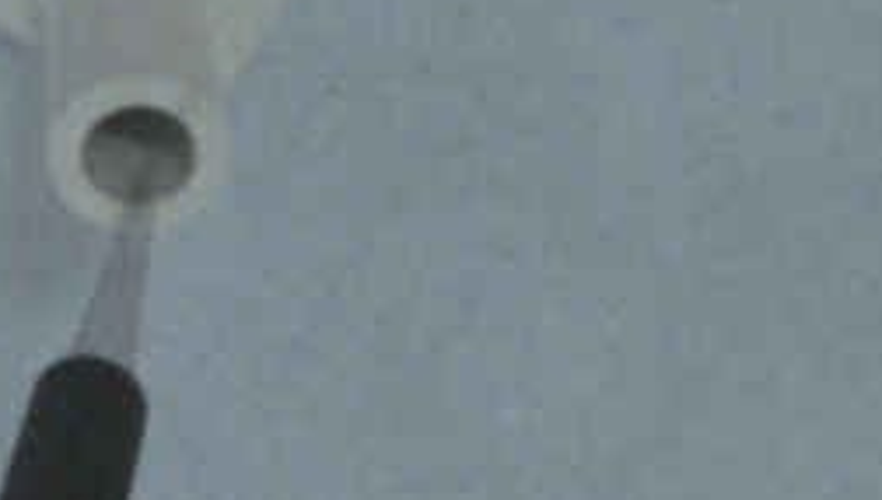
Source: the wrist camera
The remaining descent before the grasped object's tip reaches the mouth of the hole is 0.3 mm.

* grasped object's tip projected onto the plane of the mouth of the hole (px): (155, 159)
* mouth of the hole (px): (138, 156)
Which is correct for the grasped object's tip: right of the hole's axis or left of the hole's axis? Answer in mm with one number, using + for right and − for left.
2
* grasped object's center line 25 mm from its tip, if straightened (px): (167, 303)
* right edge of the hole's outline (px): (196, 152)
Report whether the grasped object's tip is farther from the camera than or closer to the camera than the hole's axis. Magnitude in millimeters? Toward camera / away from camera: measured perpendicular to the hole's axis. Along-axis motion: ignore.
1 mm farther
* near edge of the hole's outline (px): (134, 105)
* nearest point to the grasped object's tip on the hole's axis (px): (138, 157)
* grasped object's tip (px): (155, 160)
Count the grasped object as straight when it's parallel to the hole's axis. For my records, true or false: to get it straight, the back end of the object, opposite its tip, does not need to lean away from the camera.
False
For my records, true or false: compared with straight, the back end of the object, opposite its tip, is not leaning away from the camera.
True
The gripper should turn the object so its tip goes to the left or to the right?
So the tip goes to the left.
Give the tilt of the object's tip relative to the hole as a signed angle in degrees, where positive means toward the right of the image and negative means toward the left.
+9°
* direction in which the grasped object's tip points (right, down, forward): [0.17, -0.39, 0.91]
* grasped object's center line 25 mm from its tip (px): (121, 285)
